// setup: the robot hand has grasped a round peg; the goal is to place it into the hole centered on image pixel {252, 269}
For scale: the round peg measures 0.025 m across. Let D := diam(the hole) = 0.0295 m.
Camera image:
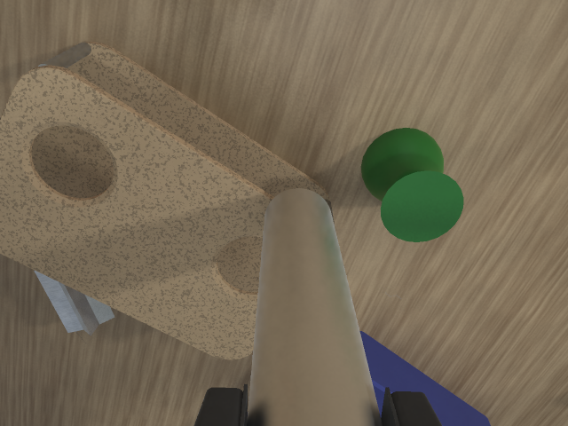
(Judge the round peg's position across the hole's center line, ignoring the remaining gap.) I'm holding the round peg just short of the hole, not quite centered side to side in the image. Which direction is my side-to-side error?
Rightward.
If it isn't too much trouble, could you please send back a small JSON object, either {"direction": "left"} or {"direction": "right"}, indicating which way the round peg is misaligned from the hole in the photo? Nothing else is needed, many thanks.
{"direction": "right"}
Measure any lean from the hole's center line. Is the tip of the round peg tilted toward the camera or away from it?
away
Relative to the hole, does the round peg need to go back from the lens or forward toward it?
Back from the lens, 26 mm.
